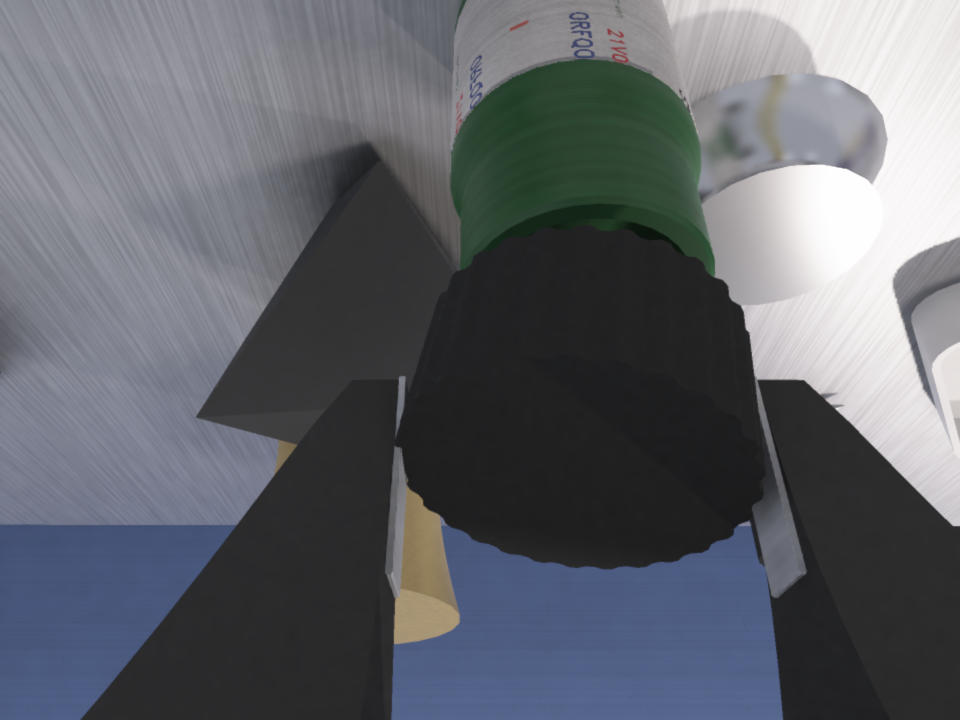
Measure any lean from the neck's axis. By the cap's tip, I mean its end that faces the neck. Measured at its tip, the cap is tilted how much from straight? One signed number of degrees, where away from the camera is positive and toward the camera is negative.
+10°
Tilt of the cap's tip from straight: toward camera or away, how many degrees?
Away, 10°
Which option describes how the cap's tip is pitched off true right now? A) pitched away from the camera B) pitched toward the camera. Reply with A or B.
A
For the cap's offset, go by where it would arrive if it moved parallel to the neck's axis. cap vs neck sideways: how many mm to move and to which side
1.1 mm, right
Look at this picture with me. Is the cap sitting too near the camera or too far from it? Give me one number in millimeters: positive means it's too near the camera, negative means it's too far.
+2.7 mm
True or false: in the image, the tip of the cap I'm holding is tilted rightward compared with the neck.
True
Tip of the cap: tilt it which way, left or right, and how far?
8° to the left
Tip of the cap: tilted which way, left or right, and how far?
8° to the right
